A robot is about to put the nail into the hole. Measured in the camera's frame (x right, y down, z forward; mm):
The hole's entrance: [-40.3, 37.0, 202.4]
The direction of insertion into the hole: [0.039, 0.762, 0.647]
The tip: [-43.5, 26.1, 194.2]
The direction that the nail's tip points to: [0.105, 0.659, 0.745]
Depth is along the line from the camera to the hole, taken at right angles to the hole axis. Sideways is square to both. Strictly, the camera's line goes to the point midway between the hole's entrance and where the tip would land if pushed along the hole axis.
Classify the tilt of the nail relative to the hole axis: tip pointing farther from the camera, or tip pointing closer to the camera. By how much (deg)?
Farther, 6°
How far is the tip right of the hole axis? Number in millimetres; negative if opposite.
-2.2
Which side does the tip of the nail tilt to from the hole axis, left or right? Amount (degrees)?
Right, 6°
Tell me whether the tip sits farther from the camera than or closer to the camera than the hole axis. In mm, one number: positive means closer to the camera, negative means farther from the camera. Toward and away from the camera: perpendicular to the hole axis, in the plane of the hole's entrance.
-1.7
